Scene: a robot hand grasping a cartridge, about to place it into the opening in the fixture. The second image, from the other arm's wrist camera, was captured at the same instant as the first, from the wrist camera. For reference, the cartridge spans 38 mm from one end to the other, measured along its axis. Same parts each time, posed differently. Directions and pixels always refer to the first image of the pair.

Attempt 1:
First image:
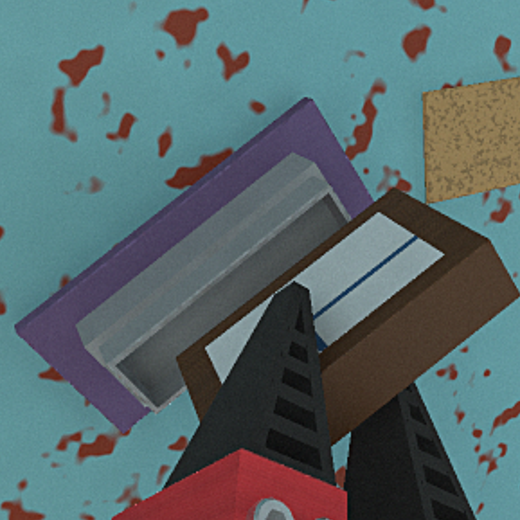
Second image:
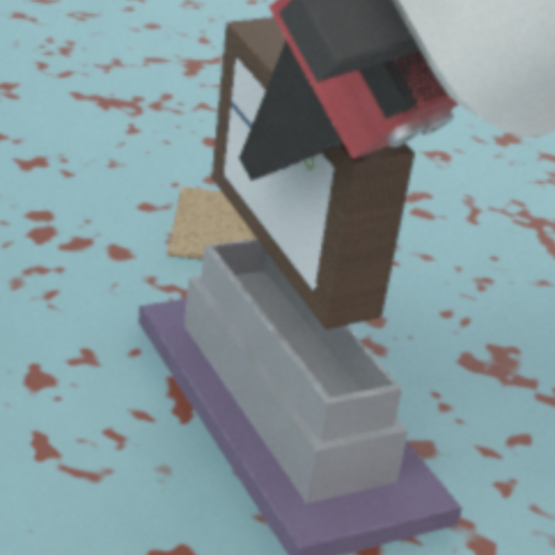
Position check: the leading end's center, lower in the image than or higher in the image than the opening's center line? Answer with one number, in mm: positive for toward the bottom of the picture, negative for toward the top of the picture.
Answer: -3.5

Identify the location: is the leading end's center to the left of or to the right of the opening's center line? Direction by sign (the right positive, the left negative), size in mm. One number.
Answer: 9.3

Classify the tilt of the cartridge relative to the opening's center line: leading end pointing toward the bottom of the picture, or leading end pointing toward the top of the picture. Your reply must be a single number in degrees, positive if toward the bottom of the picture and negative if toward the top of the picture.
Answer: 0

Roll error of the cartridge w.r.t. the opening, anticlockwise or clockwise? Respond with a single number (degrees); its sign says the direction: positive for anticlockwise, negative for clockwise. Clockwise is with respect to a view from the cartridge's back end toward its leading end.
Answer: 1
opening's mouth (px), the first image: [243, 300]
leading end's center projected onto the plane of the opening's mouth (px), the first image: [284, 278]

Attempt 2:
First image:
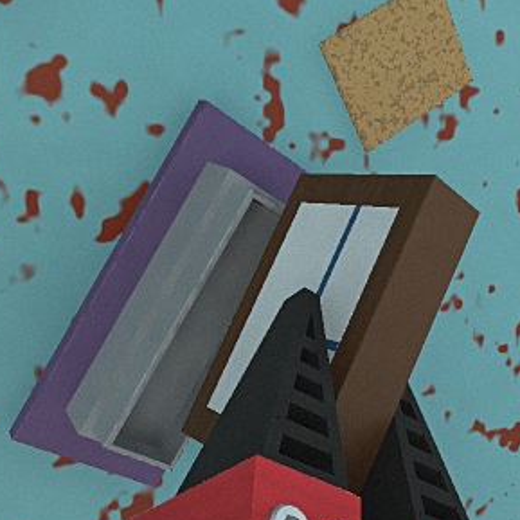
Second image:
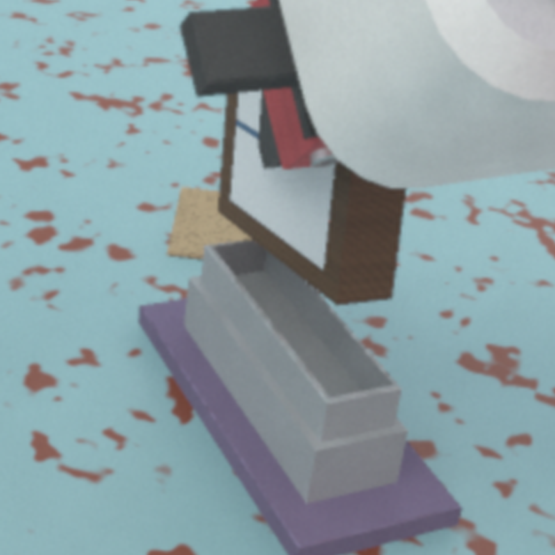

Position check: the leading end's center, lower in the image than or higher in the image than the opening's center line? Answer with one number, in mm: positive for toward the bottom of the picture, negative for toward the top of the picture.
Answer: -5.5

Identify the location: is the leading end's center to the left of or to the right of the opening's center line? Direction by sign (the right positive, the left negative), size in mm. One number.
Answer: 8.9

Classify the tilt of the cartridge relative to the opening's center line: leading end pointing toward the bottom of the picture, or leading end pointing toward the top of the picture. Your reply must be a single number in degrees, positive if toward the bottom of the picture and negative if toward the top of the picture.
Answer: 6

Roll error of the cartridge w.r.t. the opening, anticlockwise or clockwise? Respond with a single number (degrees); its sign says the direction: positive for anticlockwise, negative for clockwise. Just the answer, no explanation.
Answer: 0
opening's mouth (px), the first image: [210, 335]
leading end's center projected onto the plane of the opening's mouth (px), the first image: [250, 302]
